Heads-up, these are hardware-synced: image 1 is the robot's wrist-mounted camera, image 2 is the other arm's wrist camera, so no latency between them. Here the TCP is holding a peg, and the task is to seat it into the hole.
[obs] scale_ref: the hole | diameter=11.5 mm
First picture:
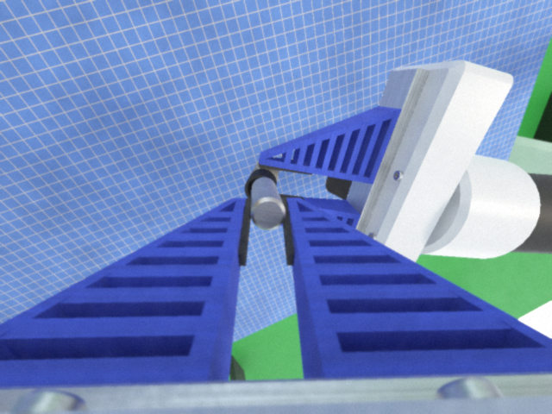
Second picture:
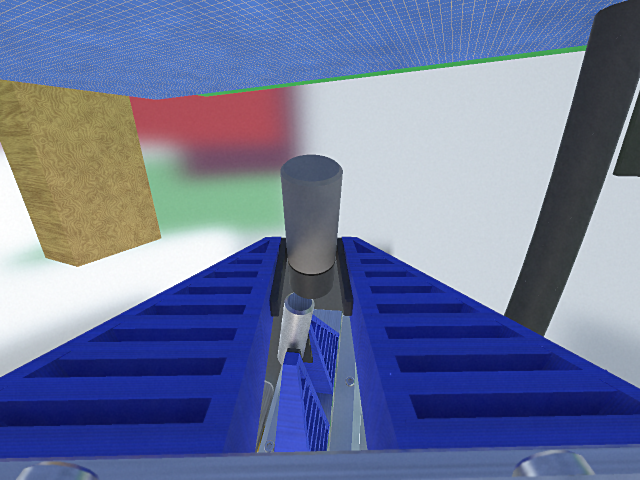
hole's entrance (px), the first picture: (259, 190)
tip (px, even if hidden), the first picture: (263, 188)
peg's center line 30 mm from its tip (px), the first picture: (267, 212)
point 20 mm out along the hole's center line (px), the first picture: (253, 208)
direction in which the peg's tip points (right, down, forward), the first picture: [-0.09, -0.30, 0.95]
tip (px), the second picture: (299, 301)
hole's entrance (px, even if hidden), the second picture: (311, 280)
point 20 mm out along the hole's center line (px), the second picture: (311, 315)
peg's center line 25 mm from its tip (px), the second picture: (292, 345)
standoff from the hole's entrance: 8 mm
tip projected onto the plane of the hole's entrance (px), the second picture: (299, 286)
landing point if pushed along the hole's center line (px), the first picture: (265, 182)

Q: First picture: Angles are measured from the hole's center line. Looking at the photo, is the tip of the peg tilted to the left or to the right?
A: To the left.

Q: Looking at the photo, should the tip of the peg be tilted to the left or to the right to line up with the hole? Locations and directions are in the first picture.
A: To the right.

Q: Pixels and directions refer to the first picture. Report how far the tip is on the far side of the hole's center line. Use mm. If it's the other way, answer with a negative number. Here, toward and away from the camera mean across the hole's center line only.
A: -4

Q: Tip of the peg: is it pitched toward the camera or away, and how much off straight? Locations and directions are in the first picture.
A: Away, 9°

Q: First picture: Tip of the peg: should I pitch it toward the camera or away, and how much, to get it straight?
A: Toward, 9°

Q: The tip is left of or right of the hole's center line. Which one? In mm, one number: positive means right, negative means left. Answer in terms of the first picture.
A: 2

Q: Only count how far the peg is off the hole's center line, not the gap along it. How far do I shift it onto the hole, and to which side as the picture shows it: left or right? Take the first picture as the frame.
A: 2 mm to the left

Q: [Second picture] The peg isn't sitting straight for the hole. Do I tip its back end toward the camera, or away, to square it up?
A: Away

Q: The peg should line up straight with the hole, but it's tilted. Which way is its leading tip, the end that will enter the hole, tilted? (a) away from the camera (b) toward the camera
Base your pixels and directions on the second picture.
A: a

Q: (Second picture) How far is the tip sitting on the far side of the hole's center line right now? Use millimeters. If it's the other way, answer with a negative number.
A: -2

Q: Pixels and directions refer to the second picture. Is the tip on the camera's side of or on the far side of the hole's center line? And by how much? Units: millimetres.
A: camera's side, 2 mm
